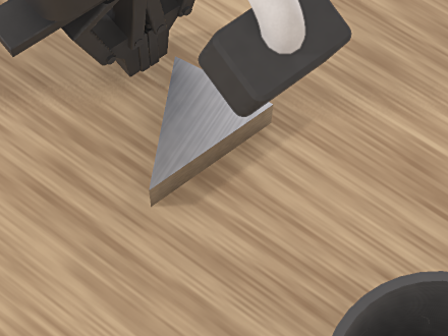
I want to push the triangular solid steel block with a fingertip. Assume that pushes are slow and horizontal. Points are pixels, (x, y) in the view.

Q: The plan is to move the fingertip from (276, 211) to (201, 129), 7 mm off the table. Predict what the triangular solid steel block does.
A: It slides along with almost no turn.
